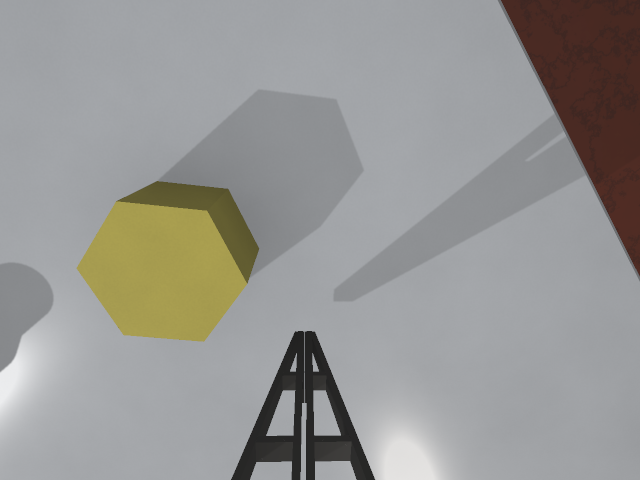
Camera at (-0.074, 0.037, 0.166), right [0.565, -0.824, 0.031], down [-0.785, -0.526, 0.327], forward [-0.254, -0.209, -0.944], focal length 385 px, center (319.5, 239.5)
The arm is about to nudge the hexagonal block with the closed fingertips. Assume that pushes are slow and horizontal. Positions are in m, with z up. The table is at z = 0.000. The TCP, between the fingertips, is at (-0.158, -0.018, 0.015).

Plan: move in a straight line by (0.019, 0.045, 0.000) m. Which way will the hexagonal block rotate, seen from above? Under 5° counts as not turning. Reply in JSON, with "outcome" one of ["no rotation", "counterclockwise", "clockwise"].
{"outcome": "counterclockwise"}
